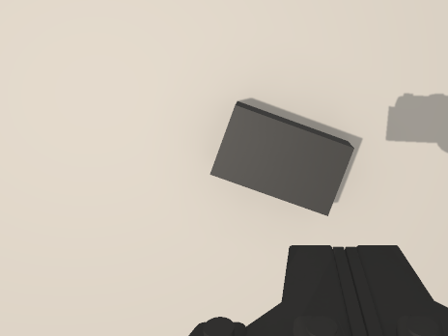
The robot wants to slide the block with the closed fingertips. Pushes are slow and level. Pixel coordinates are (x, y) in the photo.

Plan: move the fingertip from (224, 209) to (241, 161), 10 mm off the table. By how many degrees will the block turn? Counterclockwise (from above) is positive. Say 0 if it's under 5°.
-19
